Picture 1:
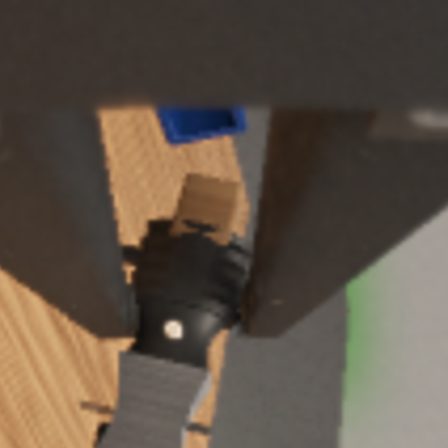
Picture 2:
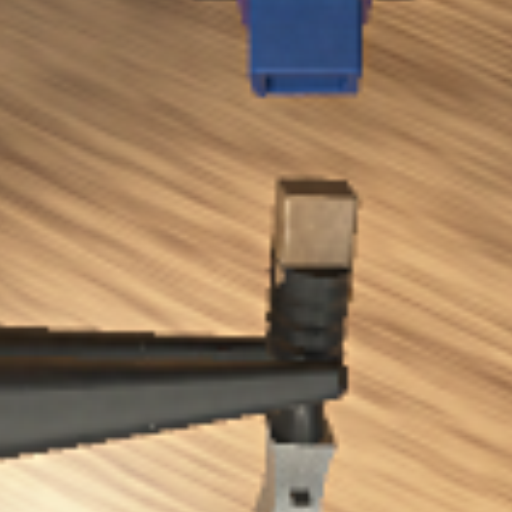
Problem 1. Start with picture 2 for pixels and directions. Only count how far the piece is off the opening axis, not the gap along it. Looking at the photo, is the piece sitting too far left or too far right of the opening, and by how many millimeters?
Too far right, 1.5 mm
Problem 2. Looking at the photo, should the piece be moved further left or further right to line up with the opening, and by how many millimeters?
Further left, 1.5 mm
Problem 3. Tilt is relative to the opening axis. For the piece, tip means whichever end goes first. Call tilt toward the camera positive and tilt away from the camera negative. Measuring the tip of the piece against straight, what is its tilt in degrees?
+21°
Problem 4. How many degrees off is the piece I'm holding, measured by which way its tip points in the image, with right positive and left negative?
5°
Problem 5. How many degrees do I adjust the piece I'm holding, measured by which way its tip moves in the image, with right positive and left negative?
-5°
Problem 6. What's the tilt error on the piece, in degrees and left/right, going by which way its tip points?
5° right
